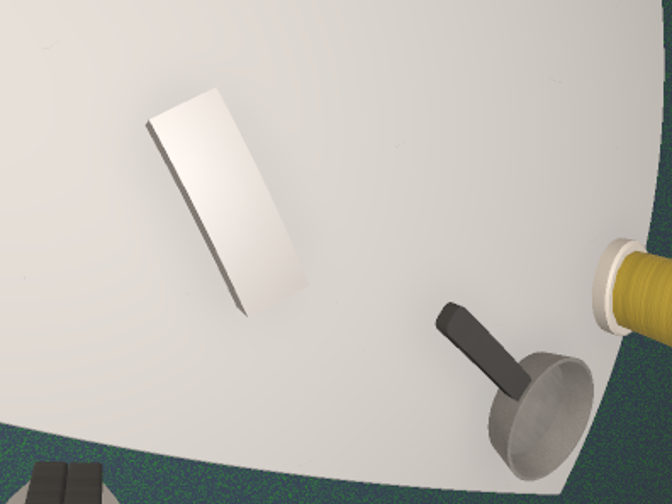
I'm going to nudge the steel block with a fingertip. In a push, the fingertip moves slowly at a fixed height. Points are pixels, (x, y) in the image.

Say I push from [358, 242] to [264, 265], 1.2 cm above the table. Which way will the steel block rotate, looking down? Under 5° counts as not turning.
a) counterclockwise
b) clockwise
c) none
b
